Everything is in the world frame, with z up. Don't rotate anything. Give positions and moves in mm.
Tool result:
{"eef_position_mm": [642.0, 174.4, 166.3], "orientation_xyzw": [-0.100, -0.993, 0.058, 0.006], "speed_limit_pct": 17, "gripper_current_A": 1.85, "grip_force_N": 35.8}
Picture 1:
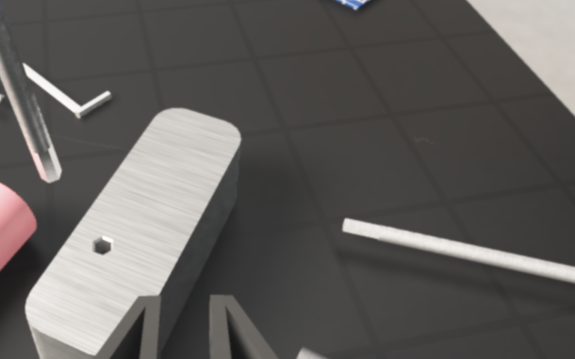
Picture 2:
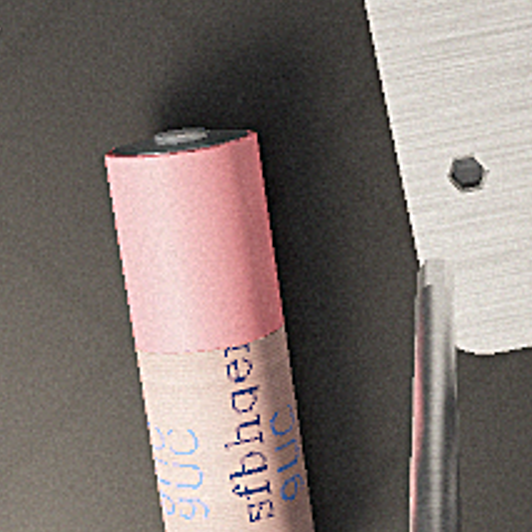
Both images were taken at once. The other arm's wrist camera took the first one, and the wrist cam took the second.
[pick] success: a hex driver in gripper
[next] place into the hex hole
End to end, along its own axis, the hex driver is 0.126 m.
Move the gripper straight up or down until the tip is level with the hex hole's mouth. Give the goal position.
[642.0, 174.4, 136.9]
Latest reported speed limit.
17%
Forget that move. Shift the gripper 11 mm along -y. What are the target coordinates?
[642.0, 163.4, 166.3]
